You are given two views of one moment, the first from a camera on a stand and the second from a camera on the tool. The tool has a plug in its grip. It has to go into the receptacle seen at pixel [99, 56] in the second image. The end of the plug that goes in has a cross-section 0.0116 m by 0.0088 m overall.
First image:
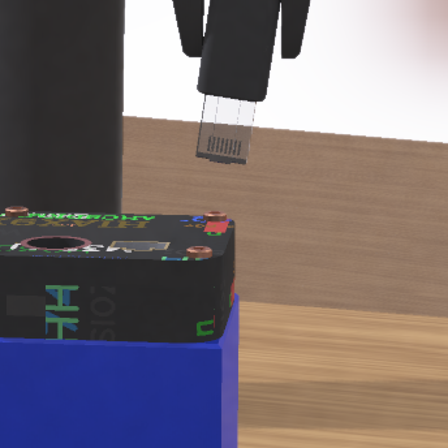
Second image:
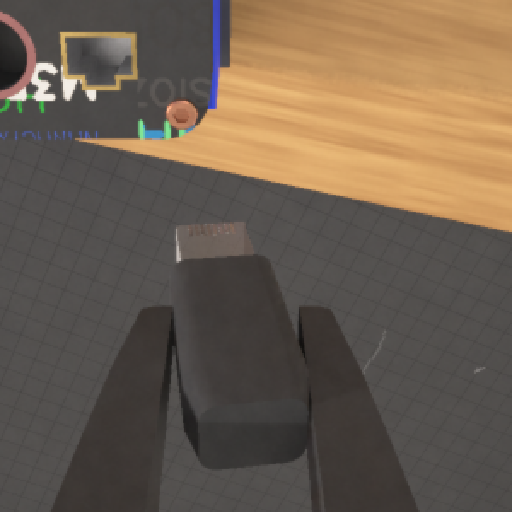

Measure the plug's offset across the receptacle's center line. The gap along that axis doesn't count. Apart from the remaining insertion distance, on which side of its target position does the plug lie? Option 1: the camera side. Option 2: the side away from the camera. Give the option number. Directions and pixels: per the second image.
2
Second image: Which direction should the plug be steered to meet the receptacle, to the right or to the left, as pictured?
It should be steered to the left.
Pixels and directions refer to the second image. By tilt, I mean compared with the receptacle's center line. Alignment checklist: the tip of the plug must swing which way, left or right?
right
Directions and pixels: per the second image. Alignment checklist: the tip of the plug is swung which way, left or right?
left
